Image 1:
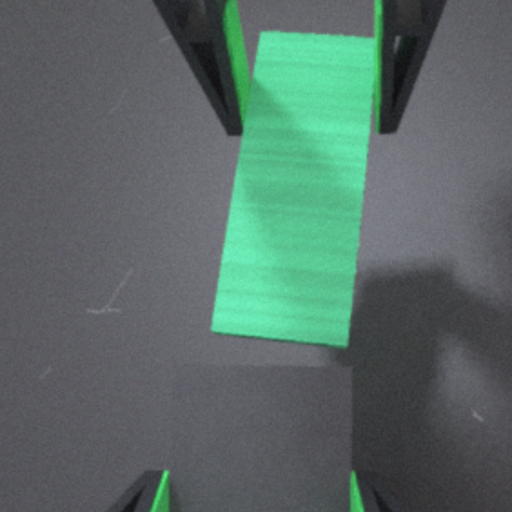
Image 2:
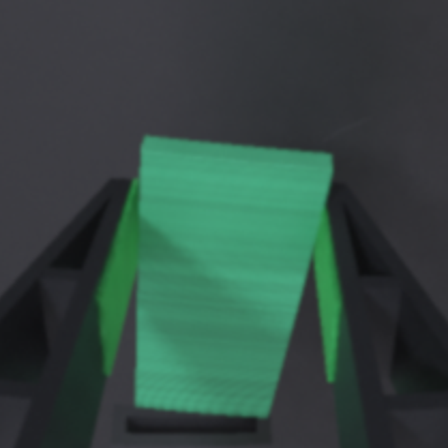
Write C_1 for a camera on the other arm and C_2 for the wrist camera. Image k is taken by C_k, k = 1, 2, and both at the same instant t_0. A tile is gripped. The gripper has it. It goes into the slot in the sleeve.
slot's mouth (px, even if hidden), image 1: [264, 368]
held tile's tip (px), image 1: [278, 340]
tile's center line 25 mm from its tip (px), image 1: [294, 222]
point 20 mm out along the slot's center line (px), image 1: [267, 270]
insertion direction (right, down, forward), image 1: [-0.02, 0.98, -0.17]
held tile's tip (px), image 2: [202, 405]
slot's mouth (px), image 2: [191, 425]
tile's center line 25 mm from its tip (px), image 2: [211, 340]
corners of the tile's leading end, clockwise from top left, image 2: [138, 392], [267, 403], [267, 417], [136, 406]
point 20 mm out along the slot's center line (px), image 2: [185, 377]
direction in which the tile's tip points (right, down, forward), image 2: [-0.12, 0.83, 0.54]
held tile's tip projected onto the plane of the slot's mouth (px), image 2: [203, 418]
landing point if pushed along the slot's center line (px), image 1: [278, 370]
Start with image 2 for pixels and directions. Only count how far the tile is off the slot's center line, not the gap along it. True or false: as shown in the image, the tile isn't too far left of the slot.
True
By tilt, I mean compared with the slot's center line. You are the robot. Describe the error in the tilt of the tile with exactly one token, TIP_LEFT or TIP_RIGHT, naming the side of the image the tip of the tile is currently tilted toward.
TIP_LEFT
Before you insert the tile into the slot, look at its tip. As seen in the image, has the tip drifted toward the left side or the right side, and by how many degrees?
The left side, 6 degrees
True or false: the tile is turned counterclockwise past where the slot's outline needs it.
False
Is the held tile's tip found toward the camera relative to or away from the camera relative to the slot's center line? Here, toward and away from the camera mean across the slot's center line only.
away
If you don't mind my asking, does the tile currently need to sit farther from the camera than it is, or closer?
closer
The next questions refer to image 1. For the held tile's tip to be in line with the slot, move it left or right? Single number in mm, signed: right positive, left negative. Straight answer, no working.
-3
